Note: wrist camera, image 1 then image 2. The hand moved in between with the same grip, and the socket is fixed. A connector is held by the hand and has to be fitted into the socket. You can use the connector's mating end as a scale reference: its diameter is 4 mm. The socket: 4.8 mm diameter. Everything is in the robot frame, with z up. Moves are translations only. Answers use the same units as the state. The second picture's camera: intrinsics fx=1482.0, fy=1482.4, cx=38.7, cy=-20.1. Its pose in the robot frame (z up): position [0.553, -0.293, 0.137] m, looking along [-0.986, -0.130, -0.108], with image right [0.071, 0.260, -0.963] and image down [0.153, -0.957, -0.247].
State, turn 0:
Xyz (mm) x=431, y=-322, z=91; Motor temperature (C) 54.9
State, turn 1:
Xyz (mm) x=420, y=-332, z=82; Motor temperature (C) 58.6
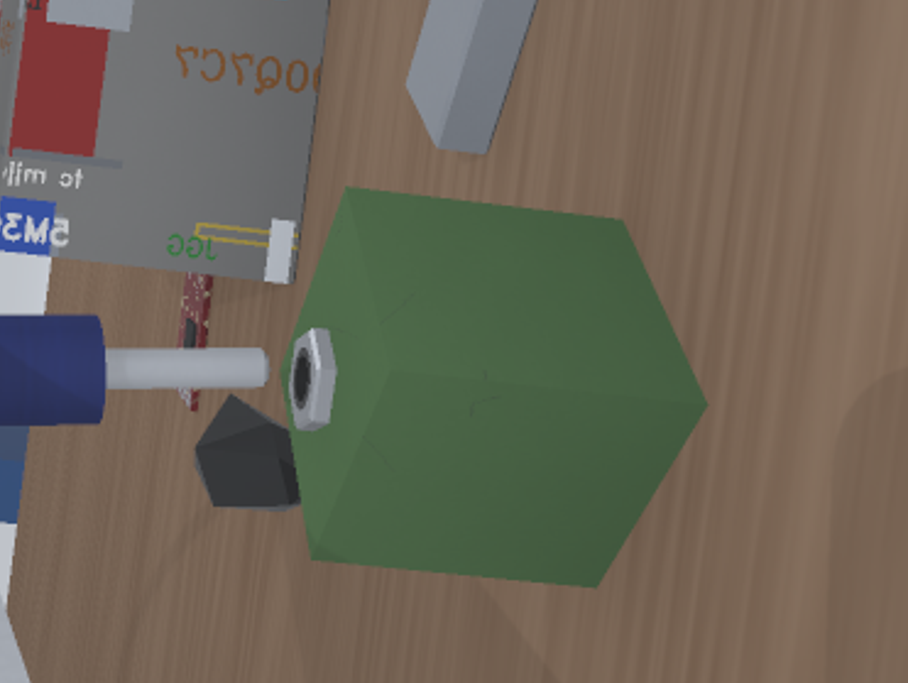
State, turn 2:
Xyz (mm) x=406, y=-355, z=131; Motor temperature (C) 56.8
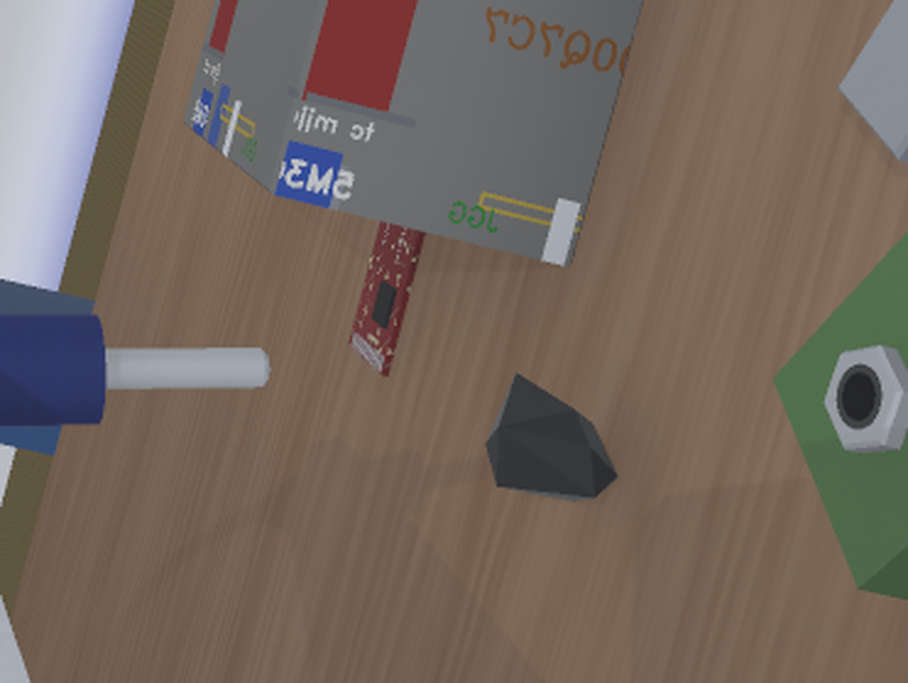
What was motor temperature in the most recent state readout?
56.8 C
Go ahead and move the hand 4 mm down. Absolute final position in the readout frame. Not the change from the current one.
x=406, y=-355, z=127
